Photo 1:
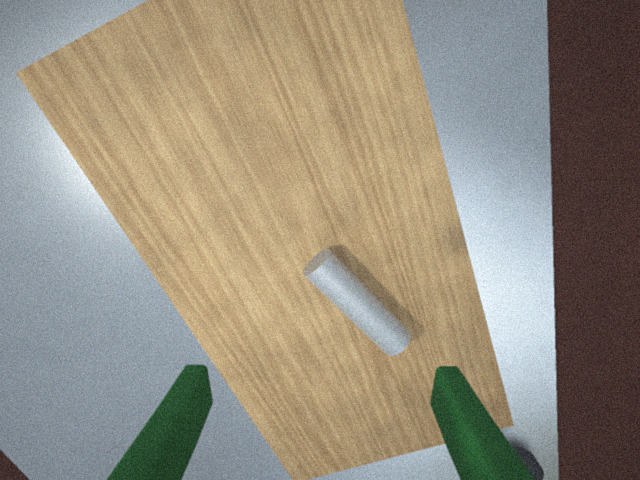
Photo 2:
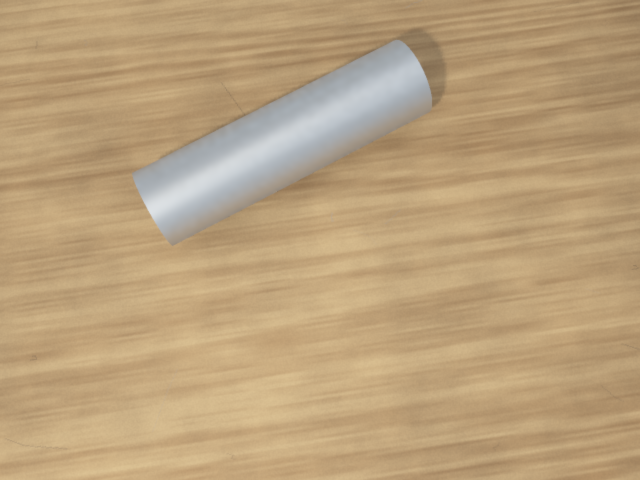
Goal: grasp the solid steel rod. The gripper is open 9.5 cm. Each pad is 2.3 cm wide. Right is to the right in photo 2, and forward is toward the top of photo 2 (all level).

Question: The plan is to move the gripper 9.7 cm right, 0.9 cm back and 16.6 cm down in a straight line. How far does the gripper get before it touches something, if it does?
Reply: All the way
